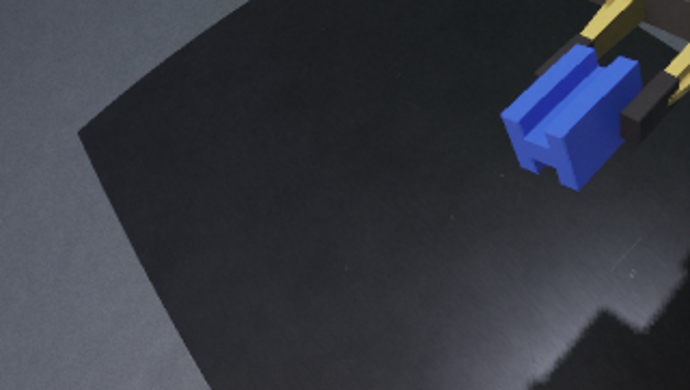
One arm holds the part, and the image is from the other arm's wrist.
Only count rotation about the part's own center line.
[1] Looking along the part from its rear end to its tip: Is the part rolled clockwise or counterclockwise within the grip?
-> clockwise

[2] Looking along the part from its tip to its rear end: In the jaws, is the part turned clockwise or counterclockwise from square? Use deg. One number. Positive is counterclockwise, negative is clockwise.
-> 10

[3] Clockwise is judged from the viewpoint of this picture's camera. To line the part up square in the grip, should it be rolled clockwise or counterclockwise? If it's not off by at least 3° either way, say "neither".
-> clockwise
